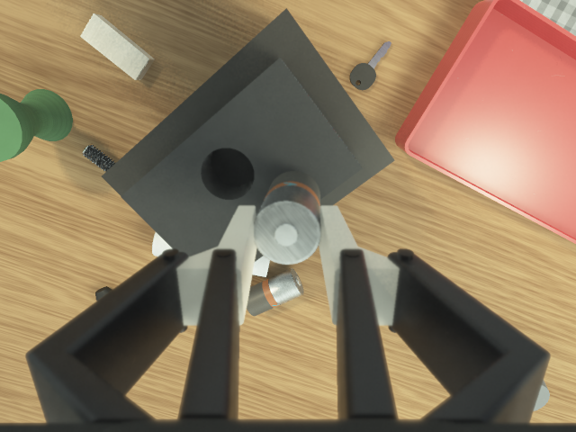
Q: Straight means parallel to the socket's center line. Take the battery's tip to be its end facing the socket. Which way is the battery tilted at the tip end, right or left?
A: Right

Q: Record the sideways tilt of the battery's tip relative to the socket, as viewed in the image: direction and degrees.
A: Right, 4°

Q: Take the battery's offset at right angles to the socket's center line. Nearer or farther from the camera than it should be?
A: farther

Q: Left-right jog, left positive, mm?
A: 34.7 mm
